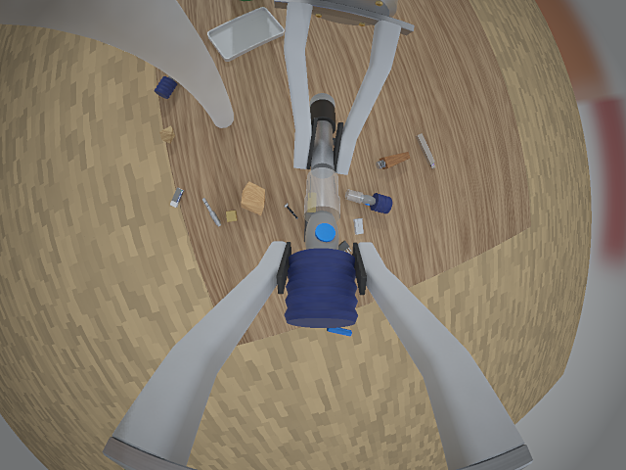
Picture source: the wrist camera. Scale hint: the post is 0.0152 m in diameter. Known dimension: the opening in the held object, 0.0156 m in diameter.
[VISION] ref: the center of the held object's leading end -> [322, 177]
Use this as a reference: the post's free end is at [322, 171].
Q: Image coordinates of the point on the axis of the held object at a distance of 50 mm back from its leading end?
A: [322, 248]
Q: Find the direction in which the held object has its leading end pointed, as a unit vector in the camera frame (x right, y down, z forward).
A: [0.02, -0.88, 0.47]
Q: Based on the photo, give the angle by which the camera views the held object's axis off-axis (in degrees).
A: 49°
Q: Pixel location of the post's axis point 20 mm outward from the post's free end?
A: [322, 195]
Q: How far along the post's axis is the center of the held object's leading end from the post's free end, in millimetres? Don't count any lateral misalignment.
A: 5.5 mm
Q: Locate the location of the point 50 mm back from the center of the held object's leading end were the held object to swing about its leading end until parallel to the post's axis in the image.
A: [322, 248]
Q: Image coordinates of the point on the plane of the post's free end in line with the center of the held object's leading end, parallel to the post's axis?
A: [322, 171]
